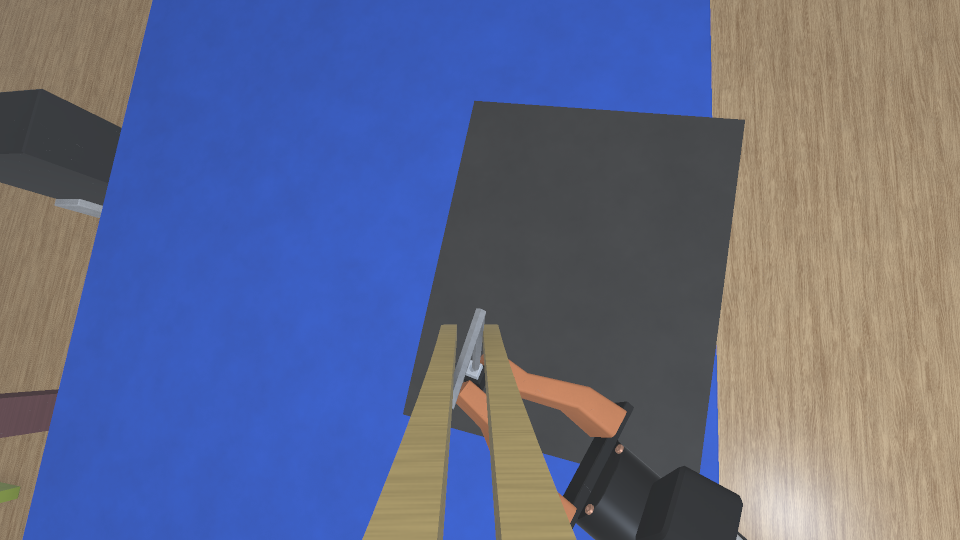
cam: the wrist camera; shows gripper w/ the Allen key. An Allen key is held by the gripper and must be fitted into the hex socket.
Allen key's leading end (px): (475, 367)
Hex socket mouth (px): (473, 367)
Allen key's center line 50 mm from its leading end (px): (477, 341)
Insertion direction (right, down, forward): [0.10, 0.51, 0.85]
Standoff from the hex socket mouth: 8.3 mm
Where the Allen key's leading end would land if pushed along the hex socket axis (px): (477, 372)
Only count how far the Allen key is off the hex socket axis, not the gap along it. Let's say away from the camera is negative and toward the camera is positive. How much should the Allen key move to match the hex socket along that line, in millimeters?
-3.0 mm
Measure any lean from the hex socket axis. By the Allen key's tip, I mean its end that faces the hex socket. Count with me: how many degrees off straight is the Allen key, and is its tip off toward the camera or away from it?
9 degrees, away from the camera.
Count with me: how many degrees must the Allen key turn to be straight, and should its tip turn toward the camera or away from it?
9 degrees, toward the camera.
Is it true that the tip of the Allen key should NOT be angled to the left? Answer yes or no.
yes
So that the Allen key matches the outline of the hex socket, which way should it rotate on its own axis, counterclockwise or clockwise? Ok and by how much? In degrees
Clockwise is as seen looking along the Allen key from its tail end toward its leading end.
Unclear from this view: somewhere between 20° clockwise and 13° counterclockwise. A closer look or another angle would help.
